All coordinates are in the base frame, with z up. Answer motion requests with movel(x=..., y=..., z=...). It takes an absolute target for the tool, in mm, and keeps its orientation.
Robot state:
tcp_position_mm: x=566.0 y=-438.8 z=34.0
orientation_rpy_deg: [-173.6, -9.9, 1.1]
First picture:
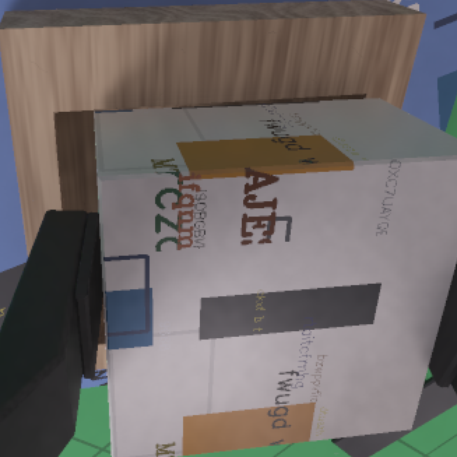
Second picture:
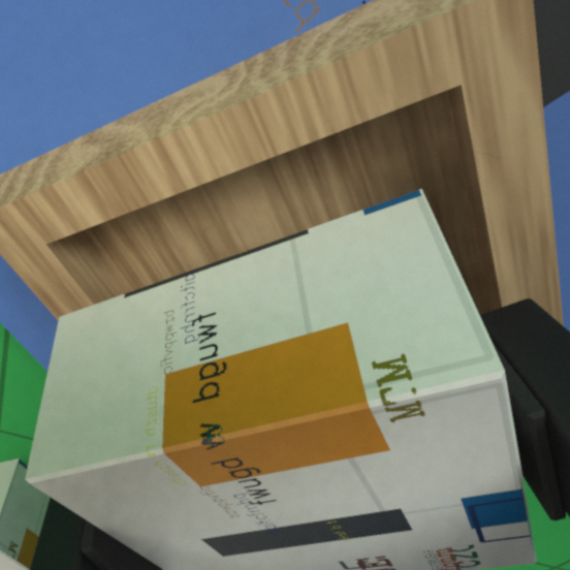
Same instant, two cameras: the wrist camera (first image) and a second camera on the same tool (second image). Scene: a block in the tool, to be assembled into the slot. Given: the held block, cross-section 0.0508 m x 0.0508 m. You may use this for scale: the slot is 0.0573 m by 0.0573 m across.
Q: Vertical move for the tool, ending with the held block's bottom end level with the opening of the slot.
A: movel(x=566.0, y=-438.8, z=29.5)
